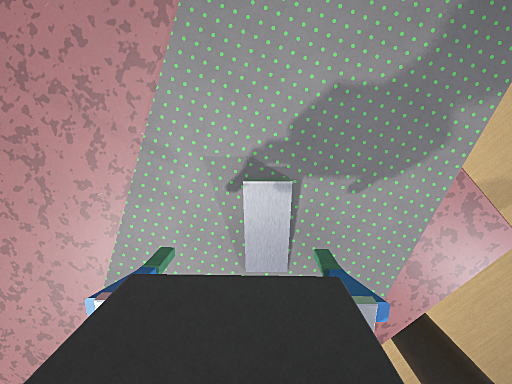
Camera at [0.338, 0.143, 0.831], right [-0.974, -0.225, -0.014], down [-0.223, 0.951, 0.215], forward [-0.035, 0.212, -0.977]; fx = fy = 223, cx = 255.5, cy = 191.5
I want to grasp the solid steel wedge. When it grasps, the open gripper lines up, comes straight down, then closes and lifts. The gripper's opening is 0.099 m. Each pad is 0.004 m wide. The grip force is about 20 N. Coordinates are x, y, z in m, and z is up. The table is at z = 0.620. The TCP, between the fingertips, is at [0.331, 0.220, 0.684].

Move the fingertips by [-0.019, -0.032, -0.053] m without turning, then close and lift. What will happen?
It's held firmly, and lifts cleanly.

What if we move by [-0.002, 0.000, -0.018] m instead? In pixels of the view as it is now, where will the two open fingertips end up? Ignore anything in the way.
[185, 241] and [310, 242]

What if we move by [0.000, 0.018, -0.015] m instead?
[178, 263] and [302, 264]

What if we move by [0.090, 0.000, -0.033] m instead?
[84, 210] and [200, 211]

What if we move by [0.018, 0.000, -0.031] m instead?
[168, 229] and [284, 231]

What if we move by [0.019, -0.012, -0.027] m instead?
[166, 218] and [287, 219]

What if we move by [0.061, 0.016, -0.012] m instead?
[99, 245] and [227, 247]

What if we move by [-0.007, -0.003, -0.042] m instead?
[200, 227] and [310, 228]
